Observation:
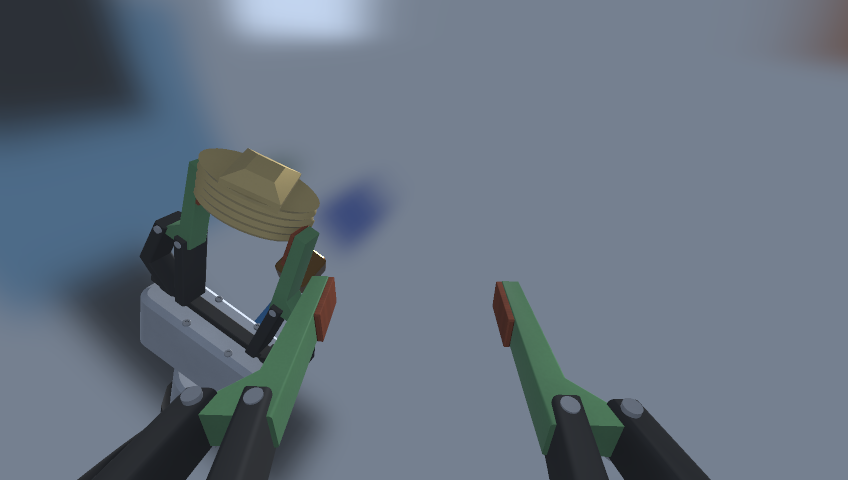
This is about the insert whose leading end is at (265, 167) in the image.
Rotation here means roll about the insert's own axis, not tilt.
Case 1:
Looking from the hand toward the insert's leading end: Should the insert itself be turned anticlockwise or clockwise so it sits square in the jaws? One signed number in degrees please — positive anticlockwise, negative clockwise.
19

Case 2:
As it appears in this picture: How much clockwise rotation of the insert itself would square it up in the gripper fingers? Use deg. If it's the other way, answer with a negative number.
19

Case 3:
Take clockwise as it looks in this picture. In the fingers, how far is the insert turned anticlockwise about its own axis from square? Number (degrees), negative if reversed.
19
